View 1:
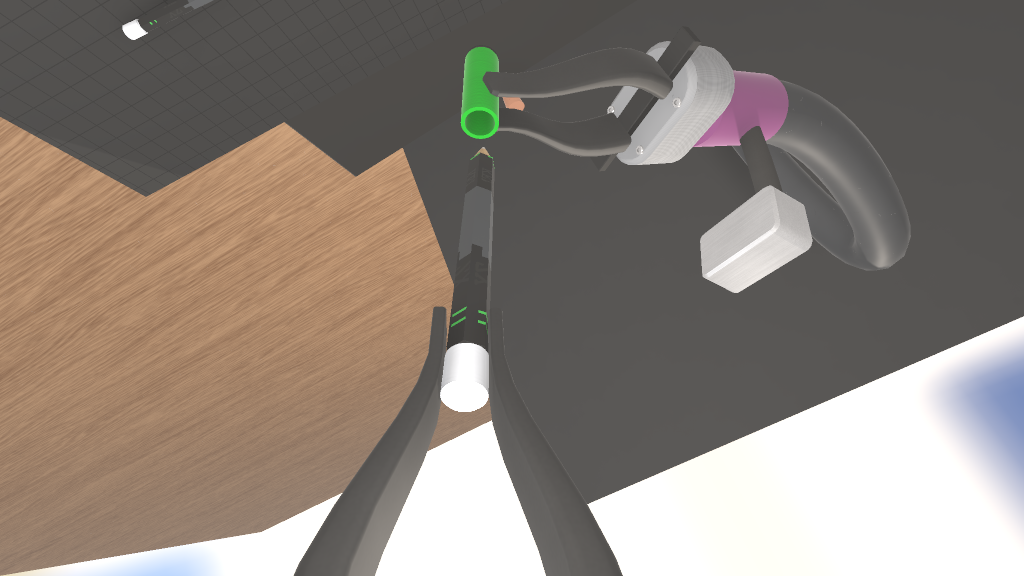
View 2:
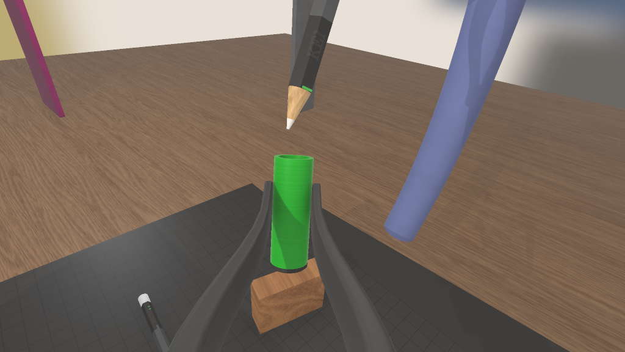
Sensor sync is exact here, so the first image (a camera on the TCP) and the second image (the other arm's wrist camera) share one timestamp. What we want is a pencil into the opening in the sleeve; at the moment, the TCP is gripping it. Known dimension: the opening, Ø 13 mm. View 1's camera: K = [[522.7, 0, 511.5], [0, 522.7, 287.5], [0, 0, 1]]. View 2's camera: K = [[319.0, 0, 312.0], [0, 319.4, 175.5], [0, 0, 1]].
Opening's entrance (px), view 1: (479, 123)
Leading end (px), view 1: (483, 147)
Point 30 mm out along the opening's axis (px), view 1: (478, 170)
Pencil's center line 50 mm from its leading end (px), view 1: (478, 207)
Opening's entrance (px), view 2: (294, 156)
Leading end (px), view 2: (287, 129)
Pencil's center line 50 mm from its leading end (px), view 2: (325, 7)
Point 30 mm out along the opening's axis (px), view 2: (297, 82)
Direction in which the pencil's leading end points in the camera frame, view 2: [-0.30, 0.95, 0.04]
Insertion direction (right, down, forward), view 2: [-0.06, 0.98, 0.17]
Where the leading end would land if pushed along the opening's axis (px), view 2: (286, 157)
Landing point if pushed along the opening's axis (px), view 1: (483, 130)

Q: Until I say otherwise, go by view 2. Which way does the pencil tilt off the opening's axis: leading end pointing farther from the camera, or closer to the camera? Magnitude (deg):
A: Closer, 6.3 degrees

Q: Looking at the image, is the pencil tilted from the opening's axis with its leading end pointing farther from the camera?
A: No

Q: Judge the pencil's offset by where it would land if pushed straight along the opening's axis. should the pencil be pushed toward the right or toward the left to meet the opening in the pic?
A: toward the right

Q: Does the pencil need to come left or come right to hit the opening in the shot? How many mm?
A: Right, 3 mm

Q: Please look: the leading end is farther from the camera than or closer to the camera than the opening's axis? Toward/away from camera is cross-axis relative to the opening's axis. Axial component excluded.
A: Closer

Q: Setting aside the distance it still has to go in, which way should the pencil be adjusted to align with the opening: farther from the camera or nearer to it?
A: Farther

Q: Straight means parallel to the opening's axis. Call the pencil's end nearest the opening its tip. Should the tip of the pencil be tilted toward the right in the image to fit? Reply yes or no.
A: yes

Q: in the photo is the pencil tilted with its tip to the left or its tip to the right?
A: left

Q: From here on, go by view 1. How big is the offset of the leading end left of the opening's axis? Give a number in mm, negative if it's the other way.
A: -2

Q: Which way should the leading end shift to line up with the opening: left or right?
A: Left
